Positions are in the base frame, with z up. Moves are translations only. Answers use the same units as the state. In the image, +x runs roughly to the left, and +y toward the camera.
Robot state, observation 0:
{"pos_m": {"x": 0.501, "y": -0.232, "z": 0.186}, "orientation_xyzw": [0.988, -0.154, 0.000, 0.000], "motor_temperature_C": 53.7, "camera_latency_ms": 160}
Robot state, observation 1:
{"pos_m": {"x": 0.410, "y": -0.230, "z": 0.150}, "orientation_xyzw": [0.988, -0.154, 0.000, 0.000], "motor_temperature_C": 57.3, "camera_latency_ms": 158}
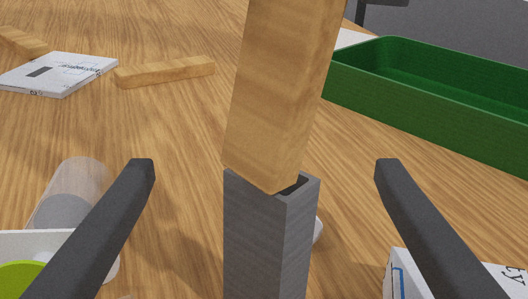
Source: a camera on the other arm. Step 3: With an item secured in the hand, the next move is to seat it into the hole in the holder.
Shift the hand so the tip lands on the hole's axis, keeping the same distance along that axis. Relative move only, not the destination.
{"x": -0.005, "y": -0.006, "z": 0.000}
